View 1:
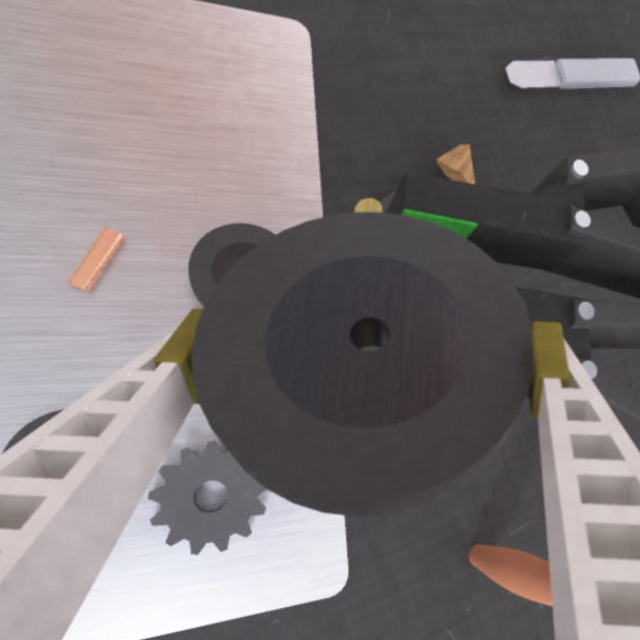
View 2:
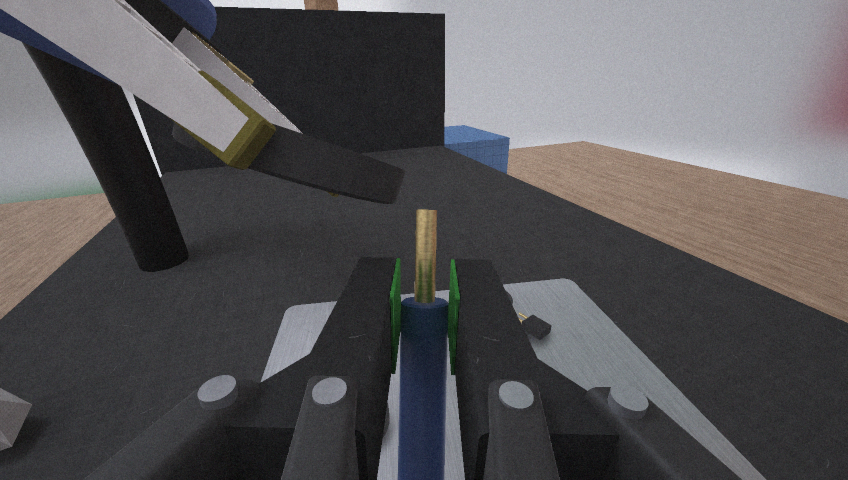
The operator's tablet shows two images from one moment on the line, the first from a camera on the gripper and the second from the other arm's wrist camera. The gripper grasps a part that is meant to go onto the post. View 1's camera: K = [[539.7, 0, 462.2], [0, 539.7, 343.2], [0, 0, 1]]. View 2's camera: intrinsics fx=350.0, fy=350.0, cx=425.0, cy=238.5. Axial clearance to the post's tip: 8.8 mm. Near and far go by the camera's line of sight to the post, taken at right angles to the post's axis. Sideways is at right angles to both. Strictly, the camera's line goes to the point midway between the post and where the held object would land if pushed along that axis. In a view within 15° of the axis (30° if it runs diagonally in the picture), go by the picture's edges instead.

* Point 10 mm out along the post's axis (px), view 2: [427, 173]
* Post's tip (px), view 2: [426, 210]
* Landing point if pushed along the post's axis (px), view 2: [296, 206]
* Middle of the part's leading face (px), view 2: [296, 172]
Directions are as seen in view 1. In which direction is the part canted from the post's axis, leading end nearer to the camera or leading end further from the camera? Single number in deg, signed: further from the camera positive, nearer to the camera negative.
-12
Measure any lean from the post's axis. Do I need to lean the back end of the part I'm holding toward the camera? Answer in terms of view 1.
Yes.
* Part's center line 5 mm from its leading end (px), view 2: [301, 154]
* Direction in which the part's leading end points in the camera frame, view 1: [-0.10, 0.52, 0.85]
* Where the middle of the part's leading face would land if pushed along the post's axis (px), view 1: [380, 371]
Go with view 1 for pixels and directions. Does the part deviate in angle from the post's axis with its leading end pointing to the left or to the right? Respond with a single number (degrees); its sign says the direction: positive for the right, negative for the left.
-13
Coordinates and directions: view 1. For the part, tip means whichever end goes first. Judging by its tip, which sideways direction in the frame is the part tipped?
Left
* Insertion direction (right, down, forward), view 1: [0.01, 0.25, 0.97]
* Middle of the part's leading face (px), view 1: [372, 361]
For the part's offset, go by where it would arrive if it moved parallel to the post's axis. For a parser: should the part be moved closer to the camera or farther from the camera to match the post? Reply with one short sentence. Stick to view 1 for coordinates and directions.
It should be moved farther from the camera.
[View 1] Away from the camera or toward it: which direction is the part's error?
Toward the camera.
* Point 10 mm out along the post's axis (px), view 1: [358, 184]
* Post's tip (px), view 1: [368, 210]
